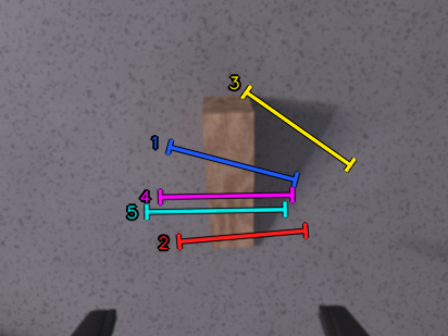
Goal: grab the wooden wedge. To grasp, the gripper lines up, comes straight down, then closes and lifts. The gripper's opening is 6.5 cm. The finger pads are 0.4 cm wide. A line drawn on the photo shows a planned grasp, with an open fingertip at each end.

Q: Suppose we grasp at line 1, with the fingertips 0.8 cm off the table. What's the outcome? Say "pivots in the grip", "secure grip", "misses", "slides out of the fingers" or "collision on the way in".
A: secure grip
